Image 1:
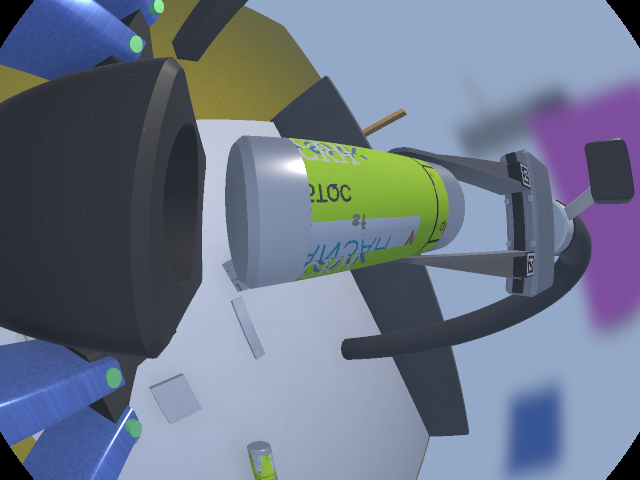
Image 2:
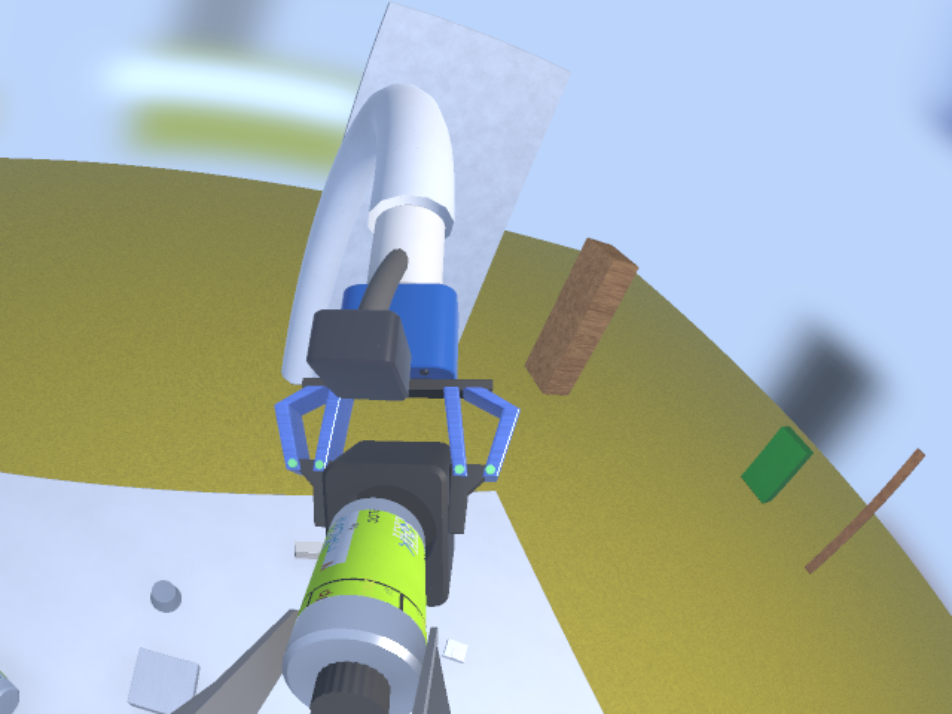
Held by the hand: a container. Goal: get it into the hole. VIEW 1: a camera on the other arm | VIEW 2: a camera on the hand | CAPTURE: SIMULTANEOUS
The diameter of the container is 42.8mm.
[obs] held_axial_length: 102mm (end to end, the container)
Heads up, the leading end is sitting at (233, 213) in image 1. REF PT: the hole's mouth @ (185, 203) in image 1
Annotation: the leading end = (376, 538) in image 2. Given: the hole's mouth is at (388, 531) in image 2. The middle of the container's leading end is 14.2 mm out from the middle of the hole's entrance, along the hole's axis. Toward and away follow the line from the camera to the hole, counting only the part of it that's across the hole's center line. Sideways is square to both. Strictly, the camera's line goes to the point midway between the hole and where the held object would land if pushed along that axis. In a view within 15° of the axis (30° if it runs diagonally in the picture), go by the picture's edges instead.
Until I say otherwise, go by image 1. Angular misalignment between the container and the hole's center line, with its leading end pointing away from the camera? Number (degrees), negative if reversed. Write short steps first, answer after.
Leading end at (233, 213)
50 mm back along its center line: (370, 207)
If it were straight, that would be at (383, 220)
The difference has a component of 11.6 px away from the camera
At about 1.57 px/mm, that's 11.6 / 1.57 = 7.4 mm
Its rear end leans asin(7.4 / 50) = 9° that way, so its leading end points towards the camera
Final answer: -9
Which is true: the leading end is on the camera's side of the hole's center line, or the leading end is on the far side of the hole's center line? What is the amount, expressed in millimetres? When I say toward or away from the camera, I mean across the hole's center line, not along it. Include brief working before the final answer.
Image 1: leading end at (233, 213), hole at (185, 203)
Image 2: leading end at (376, 538), hole at (388, 531)
Let g be the gap along the axis, d the offset away from image 1's camera, and s the offset downward in image 1
s ≈ 2.5 mm
In image 1 it looks 13.5 mm out along the axis: 0.98 g + 0.2 d = 13.5
In image 2 it looks 5.5 mm out along the axis: 0.4 g + 0.77 d + 0.49 s = 5.5
Solving: g = 14.1 mm, d = -1.8 mm
Final answer: Camera's side, 1.8 mm
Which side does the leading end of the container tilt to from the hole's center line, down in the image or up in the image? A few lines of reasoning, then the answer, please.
Leading end at (233, 213)
50 mm back along its center line: (370, 207)
If it were straight, that would be at (383, 220)
The difference has a component of 12.2 px up in the image
At about 2.73 px/mm, that's 12.2 / 2.73 = 4.5 mm
Its rear end leans asin(4.5 / 50) = 5° that way, so its leading end points down in the image
Final answer: Down
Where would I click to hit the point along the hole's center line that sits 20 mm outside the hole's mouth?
(253, 205)
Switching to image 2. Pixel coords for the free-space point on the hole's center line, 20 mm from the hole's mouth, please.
(380, 547)
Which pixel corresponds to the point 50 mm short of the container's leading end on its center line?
(365, 606)
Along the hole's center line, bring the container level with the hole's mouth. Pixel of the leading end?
(382, 527)
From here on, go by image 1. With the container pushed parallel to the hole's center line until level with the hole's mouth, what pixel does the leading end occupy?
(184, 212)
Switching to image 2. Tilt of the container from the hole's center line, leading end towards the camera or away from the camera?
Towards
